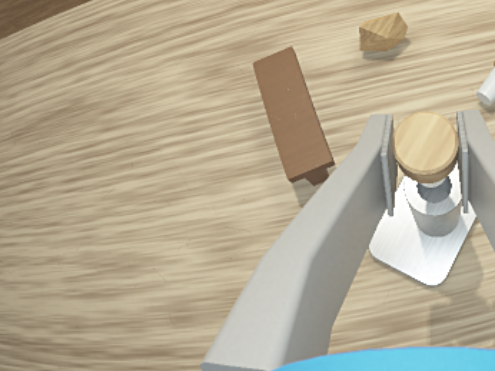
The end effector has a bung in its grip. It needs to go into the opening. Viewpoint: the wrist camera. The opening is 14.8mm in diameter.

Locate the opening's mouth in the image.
(434, 185)
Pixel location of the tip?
(431, 172)
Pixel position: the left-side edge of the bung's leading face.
(416, 172)
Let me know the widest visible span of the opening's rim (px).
35 px
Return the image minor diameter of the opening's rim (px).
34 px
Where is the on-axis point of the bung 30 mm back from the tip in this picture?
(426, 148)
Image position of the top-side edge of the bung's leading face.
(431, 158)
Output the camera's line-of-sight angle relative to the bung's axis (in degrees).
15.4°
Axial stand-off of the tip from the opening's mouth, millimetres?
Can't tell exactly when looking along the axis: probably 7 to 28 mm. A side view would settle it.
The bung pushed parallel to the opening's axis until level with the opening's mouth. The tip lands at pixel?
(432, 184)
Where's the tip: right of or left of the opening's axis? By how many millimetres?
left, 1 mm
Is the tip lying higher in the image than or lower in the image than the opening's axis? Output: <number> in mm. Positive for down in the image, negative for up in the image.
0
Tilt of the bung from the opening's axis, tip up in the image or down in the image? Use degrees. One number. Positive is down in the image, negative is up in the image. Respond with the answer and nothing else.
-0.1
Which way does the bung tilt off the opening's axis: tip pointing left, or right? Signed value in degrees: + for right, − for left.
1.4
